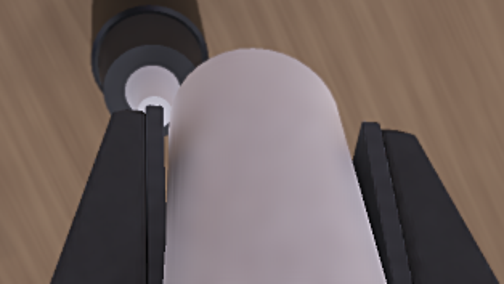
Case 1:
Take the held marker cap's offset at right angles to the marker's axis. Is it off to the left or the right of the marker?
right

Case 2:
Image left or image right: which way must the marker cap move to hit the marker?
Image left

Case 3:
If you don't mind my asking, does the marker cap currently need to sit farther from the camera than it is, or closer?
farther

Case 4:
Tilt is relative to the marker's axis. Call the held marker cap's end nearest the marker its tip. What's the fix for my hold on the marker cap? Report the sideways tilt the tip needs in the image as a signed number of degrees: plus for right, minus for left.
-4°

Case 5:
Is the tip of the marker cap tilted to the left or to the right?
The tip is tilted to the right.

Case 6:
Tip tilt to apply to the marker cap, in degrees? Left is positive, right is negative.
+4°
